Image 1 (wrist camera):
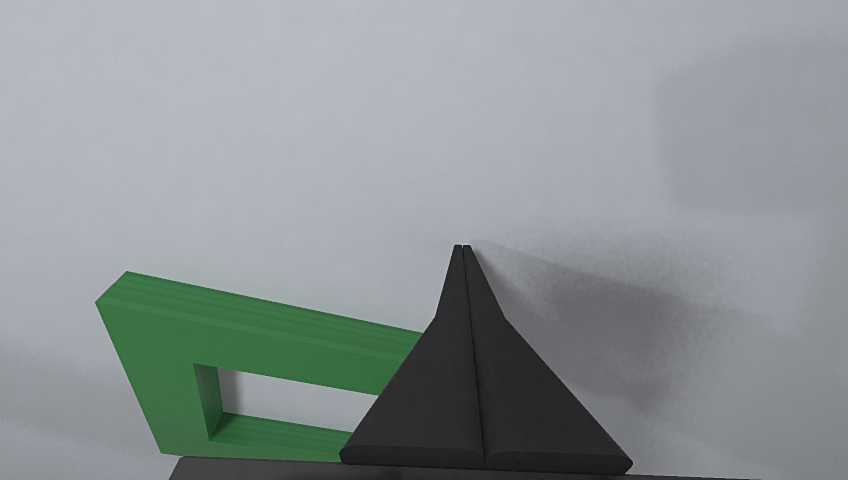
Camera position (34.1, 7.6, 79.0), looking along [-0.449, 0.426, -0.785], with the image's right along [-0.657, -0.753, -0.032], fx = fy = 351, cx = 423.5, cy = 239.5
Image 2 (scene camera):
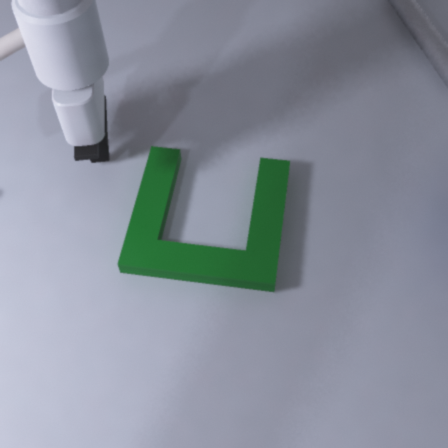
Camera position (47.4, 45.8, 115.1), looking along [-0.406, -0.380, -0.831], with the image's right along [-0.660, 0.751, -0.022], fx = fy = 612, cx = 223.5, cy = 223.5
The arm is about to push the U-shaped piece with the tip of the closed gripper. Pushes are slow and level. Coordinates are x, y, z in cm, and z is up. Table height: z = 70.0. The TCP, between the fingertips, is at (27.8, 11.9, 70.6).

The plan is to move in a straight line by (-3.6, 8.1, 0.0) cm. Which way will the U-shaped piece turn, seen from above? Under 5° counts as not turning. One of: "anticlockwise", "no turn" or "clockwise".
clockwise

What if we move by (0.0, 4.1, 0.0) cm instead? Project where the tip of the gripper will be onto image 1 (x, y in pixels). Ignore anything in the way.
(372, 315)
